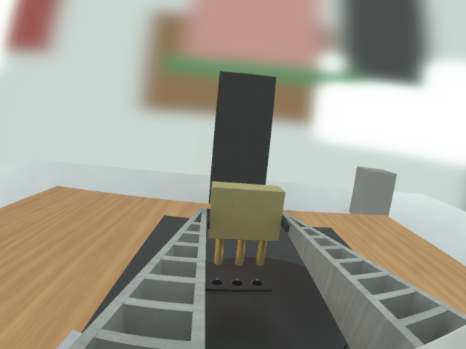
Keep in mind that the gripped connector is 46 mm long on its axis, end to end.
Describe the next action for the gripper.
It's lined up and straight, so slide it straight in.
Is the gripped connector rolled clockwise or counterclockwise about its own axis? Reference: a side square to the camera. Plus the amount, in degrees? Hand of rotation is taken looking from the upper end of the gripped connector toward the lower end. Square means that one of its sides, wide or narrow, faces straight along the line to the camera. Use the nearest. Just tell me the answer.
Counterclockwise, 10°
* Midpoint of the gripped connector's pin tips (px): (239, 263)
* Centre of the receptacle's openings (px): (237, 282)
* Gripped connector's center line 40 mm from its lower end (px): (246, 196)
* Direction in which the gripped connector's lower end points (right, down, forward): [-0.09, 0.98, 0.17]
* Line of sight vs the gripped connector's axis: 60°
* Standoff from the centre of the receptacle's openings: 12.9 mm
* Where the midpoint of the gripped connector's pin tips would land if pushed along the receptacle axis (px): (237, 281)
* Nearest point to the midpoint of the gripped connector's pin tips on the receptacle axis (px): (239, 263)
